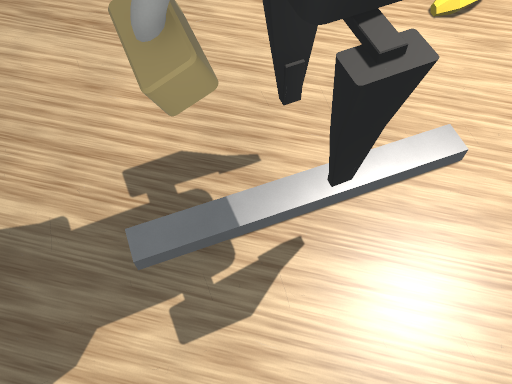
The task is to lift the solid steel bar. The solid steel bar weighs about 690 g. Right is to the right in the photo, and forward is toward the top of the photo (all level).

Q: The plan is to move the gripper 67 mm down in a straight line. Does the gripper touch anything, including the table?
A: Yes
